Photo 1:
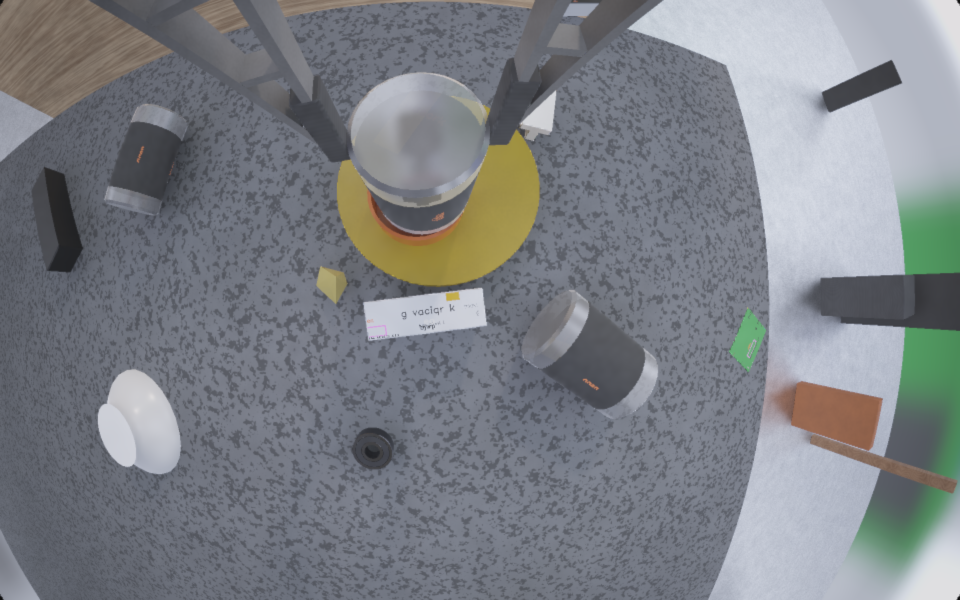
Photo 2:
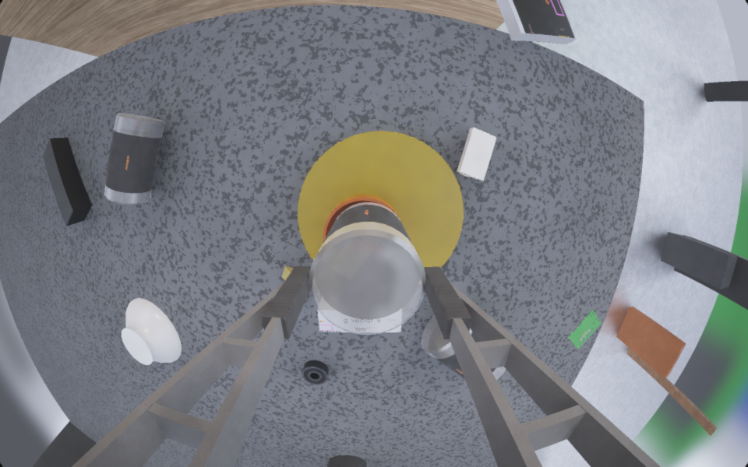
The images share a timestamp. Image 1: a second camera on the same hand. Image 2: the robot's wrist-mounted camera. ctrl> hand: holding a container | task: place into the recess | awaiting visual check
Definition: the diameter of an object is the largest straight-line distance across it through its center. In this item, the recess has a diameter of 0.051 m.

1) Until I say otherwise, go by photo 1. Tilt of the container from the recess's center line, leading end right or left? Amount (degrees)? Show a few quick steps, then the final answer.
Leading end at (423, 189)
50 mm back along its center line: (419, 154)
If it were straight, that would be at (420, 153)
The difference has a component of 1.0 px left
At about 2.51 px/mm, that's 1.0 / 2.51 = 0.4 mm
Its rear end leans asin(0.4 / 50) = 0° that way
Answer: 0°

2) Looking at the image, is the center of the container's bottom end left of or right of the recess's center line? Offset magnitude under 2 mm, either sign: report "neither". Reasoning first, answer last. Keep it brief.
Leading end at (423, 189), recess at (417, 190)
Gap along the axis ≈ 0.4 mm
Pushed straight in, it lands at (423, 190)
Its miss has a component of 5.6 px right
Scale that way ≈ 1.86 px/mm
Offset = 5.6 / 1.86 = 3.0 mm
Answer: Right
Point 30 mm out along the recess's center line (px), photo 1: (415, 171)
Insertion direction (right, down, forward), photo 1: [-0.14, -0.01, 0.99]
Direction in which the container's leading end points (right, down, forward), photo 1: [-0.13, -0.02, 0.99]
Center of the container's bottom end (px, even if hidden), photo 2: (368, 238)
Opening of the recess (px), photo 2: (363, 238)
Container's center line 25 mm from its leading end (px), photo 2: (367, 250)
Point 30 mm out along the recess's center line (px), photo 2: (362, 252)
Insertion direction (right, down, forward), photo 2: [-0.02, -0.25, 0.97]
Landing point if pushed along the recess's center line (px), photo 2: (368, 238)
